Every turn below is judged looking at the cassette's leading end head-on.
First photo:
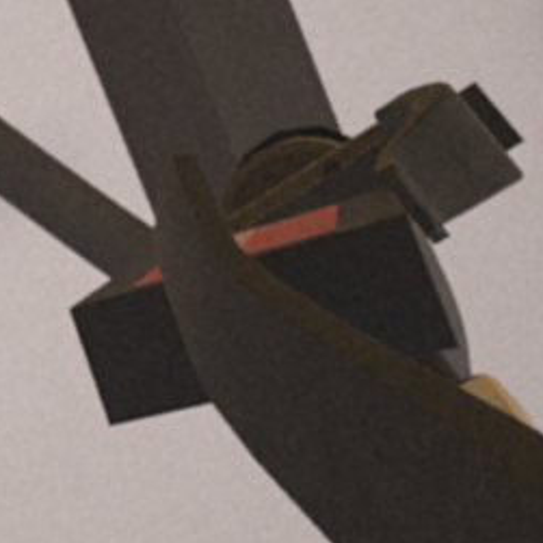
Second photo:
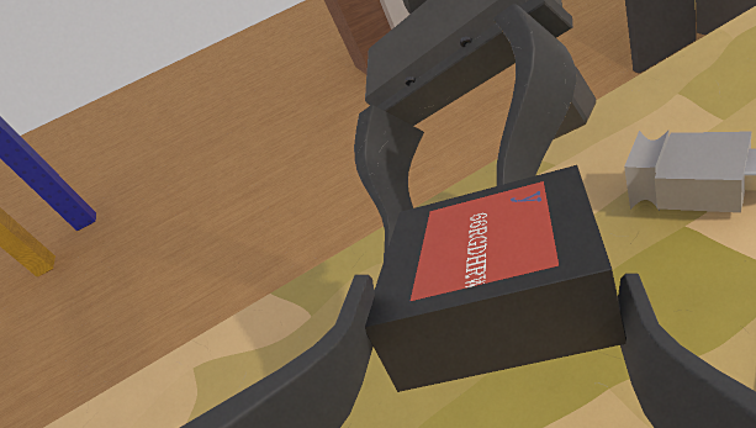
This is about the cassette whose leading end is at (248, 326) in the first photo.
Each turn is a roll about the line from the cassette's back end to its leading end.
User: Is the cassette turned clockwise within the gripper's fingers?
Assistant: yes
